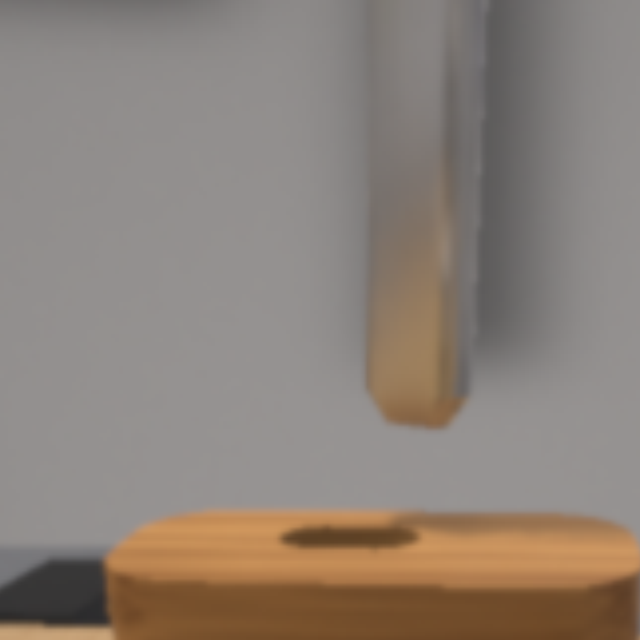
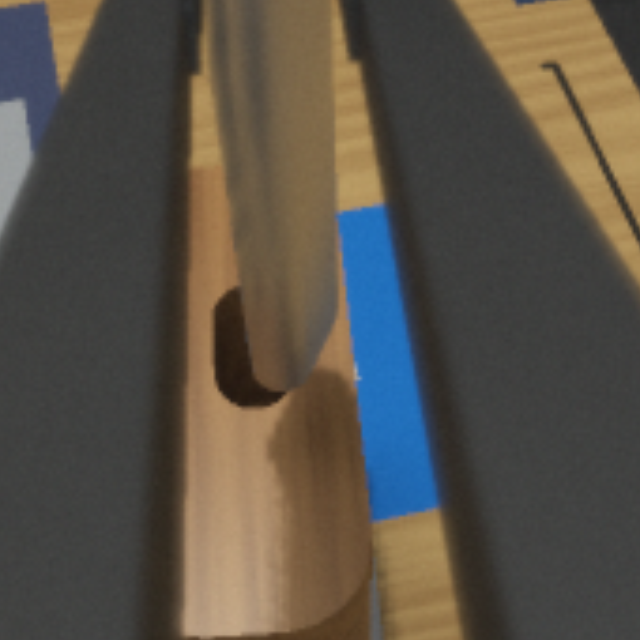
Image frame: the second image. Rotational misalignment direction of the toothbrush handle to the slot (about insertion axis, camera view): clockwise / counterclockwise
clockwise

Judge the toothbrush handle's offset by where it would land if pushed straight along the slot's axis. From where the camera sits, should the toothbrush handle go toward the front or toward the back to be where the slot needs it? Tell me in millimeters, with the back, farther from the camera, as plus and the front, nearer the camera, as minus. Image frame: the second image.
+8 mm

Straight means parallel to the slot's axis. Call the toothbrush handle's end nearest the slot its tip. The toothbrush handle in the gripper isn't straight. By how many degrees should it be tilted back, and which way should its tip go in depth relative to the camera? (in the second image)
2°, tip toward the camera

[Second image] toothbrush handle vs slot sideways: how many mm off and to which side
5 mm, right

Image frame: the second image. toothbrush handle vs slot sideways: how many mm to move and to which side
5 mm, left

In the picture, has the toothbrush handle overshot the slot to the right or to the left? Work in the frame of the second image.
It has overshot to the right.
